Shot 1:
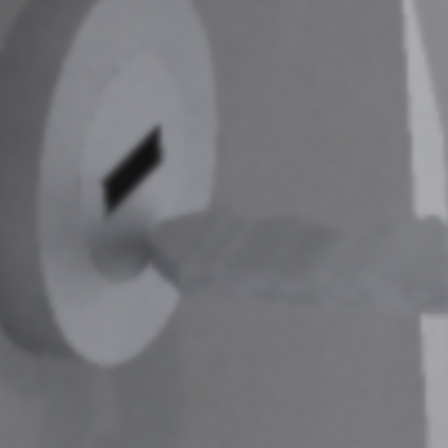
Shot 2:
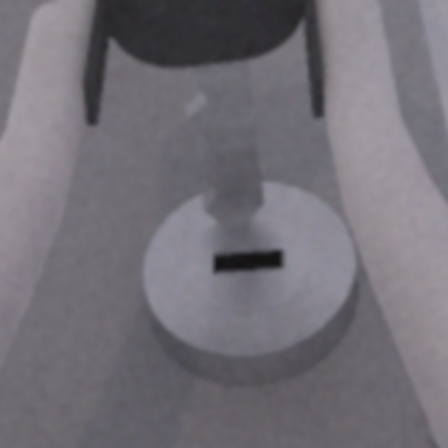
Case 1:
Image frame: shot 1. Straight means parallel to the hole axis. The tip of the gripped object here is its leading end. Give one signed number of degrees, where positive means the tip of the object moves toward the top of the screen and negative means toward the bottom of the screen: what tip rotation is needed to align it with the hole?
2.7
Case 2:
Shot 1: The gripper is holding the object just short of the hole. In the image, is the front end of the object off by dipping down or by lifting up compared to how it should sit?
down
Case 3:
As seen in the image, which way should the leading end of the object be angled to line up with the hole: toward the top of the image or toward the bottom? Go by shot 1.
top
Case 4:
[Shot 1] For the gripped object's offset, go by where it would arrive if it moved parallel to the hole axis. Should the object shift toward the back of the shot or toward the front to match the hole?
Toward the front
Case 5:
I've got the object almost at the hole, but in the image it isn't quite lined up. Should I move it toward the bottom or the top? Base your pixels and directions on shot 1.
top
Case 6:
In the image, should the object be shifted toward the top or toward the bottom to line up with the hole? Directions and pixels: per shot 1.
Toward the top
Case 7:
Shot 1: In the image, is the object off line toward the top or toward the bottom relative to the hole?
Toward the bottom
